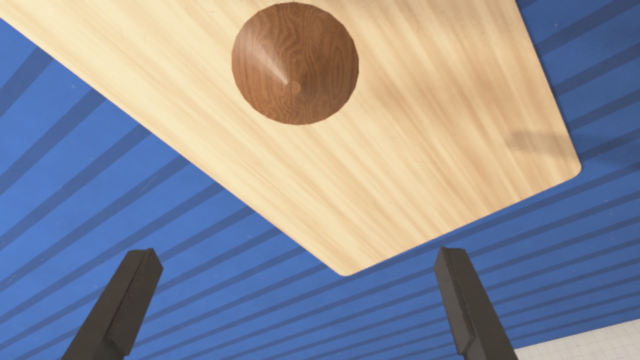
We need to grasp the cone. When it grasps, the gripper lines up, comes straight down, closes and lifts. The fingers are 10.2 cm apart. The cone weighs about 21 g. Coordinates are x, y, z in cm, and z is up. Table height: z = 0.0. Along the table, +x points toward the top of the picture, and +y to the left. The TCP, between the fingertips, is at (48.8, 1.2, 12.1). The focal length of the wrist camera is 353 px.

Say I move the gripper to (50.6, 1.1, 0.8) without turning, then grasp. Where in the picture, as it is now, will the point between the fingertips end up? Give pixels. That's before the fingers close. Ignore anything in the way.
(307, 75)

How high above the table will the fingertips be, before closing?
0.8 cm

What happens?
It slips out of the fingers as they lift.

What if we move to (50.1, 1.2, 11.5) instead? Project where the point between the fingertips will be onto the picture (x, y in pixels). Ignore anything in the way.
(296, 220)

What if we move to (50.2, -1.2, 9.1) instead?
(358, 174)

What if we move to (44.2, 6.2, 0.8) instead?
(236, 163)

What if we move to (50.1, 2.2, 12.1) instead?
(264, 232)

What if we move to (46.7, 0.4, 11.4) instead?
(318, 272)

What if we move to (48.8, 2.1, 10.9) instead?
(275, 232)

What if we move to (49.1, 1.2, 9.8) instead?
(299, 205)

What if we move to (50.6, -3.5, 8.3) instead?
(413, 154)
